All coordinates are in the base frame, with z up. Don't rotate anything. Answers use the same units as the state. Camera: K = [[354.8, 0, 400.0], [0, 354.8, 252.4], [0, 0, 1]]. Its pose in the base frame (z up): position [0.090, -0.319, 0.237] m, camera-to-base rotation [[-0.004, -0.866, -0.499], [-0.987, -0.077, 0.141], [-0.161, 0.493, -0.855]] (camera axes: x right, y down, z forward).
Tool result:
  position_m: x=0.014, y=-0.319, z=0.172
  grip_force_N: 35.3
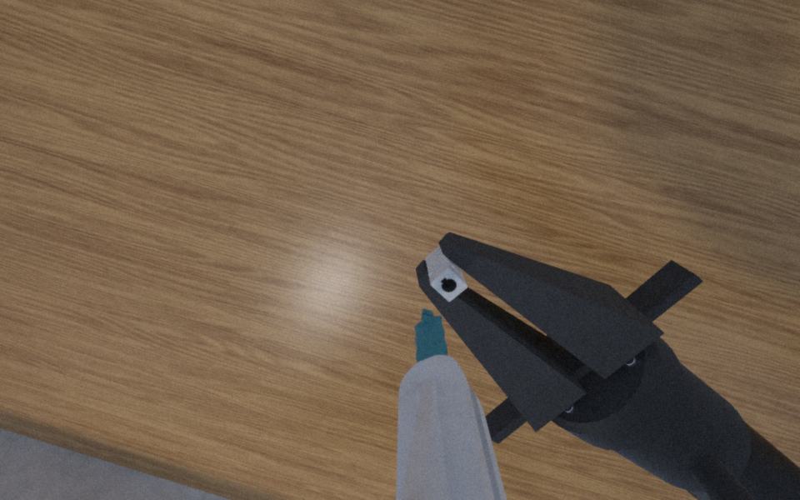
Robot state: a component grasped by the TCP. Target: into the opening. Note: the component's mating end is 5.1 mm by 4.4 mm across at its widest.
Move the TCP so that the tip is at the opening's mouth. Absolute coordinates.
x=0.021, y=-0.326, z=0.164
